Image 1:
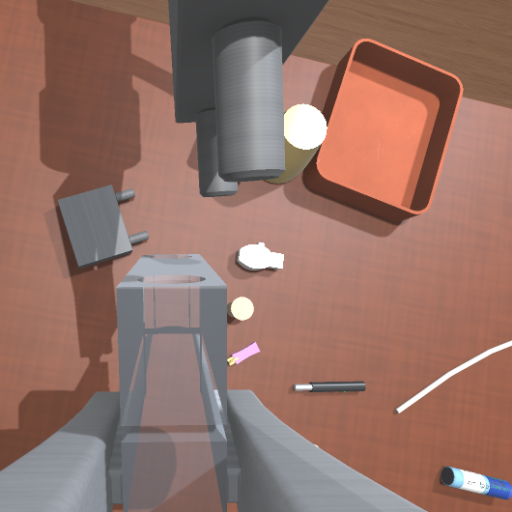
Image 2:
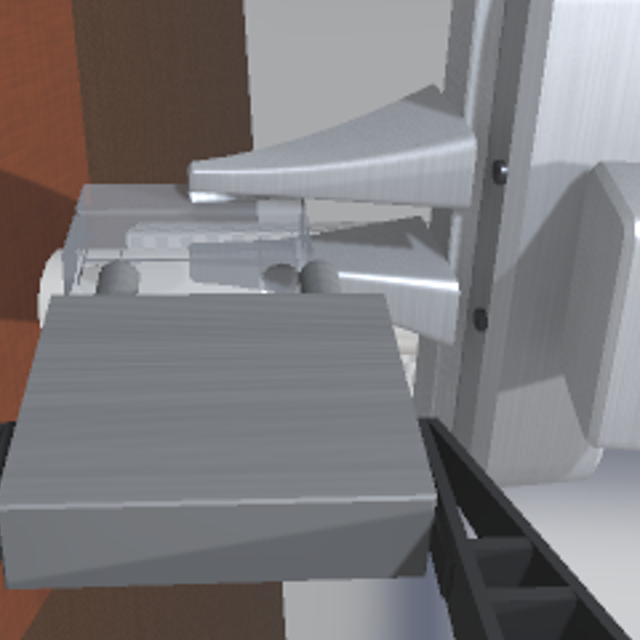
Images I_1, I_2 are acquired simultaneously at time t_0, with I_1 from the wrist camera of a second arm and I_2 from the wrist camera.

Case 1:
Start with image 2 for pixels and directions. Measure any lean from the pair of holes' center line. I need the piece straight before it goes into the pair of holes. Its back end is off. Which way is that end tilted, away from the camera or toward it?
Away from the camera.

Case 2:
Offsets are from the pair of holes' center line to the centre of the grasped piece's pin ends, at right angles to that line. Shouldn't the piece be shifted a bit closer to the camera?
No

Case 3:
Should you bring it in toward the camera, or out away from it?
Out away from it

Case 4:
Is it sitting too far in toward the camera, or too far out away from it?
Too far in toward the camera

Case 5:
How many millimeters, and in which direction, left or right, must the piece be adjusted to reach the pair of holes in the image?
5 mm, left

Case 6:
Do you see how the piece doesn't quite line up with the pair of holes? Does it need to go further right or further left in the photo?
It needs to go further left.

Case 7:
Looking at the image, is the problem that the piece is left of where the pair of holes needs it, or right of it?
It's right of it.
